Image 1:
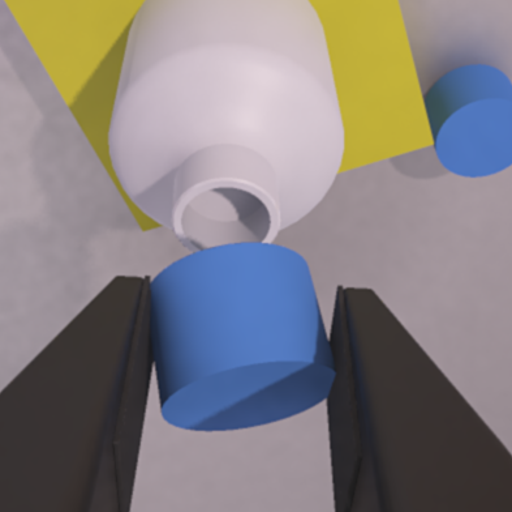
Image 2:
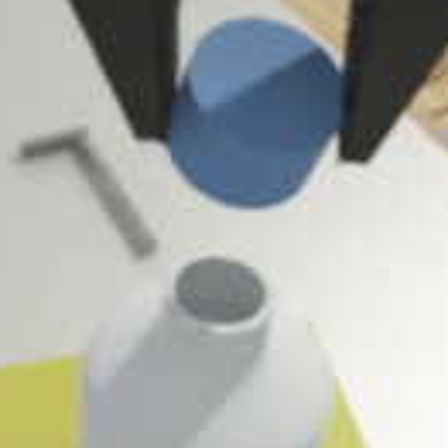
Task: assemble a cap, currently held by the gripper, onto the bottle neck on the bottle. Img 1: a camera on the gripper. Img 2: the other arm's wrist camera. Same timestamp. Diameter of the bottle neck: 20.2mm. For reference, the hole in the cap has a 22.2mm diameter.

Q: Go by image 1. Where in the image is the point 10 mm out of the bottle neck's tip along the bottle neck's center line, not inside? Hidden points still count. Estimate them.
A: (225, 259)
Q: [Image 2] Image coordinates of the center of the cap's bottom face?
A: (239, 144)
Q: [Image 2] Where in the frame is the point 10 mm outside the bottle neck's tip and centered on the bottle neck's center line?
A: (225, 249)
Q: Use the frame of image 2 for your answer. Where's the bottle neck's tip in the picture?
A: (219, 290)
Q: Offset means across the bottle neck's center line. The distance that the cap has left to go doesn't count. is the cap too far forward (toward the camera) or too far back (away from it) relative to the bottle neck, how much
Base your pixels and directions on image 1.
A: too far forward, 9.0 mm
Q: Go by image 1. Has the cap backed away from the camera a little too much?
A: No
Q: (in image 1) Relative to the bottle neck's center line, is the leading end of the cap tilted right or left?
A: Left
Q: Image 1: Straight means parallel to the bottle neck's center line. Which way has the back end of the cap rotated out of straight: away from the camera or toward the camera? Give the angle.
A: Away from the camera, 17°
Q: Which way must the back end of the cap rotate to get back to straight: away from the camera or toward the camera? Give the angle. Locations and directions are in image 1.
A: Toward the camera, 17°
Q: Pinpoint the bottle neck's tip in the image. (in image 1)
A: (225, 222)
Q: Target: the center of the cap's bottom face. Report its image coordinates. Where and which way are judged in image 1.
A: (227, 286)
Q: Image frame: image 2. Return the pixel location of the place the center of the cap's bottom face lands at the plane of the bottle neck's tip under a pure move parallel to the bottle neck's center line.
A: (224, 254)
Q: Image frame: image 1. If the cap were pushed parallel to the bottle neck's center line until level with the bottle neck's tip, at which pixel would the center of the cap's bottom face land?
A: (227, 184)
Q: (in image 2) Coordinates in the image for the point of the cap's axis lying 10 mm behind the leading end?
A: (255, 111)
